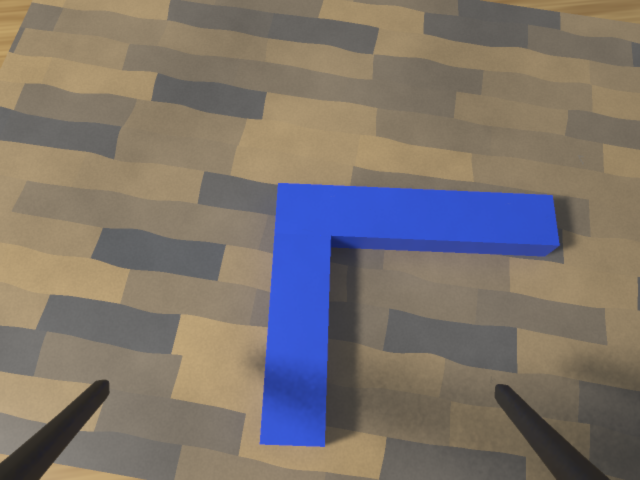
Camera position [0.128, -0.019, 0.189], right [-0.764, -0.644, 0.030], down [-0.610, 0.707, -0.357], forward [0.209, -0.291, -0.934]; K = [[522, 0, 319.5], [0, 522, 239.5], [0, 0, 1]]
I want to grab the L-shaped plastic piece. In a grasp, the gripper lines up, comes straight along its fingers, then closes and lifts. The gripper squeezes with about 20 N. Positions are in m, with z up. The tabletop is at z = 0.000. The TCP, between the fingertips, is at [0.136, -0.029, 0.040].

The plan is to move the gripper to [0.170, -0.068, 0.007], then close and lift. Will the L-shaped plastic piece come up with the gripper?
Yes

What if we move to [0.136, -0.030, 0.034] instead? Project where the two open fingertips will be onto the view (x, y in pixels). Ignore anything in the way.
[120, 384] and [491, 388]

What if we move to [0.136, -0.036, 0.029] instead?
[140, 371] and [496, 375]
